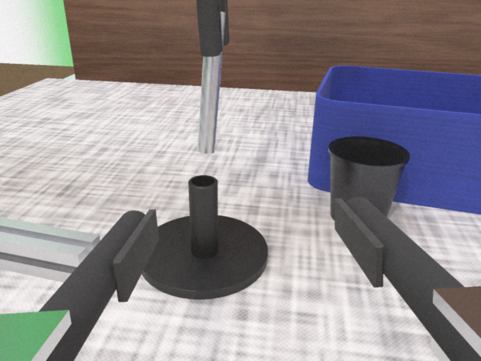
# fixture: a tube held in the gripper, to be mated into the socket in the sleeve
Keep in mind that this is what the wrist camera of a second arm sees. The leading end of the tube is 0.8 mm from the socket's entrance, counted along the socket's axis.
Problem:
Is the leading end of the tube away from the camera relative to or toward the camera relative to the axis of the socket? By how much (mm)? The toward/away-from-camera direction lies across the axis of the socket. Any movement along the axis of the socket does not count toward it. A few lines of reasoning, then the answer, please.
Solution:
Tip at (206, 151), socket at (203, 181)
Gap along the axis ≈ 0.8 mm
Pushed straight in, it lands at (206, 152)
Its miss has a component of 28.5 px away from the camera
Scale that way ≈ 0.72 px/mm
Offset = 28.5 / 0.72 = 39.6 mm
Answer: Away, 39.6 mm
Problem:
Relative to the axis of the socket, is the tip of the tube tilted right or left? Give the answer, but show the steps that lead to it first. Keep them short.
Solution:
Tip at (206, 151)
50 mm back along its center line: (211, 67)
If it were straight, that would be at (204, 68)
The difference has a component of 7.7 px right
At about 1.76 px/mm, that's 7.7 / 1.76 = 4.4 mm
Its back end leans asin(4.4 / 50) = 5° that way, so its tip points left
Answer: Left
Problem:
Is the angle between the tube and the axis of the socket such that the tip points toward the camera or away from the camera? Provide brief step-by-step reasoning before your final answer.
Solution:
If it were straight, the tube would be seen about 68° from end-on
It's seen about 73° from end-on
Its back end leans 73 - 68 = 5° away from the camera, so its tip points toward the camera
Answer: Toward
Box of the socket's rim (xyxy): [191, 176, 214, 186]
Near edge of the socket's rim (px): (203, 186)
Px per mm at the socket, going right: 1.9
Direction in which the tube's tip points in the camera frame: [-0.10, 0.93, 0.35]
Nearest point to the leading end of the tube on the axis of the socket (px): (202, 179)
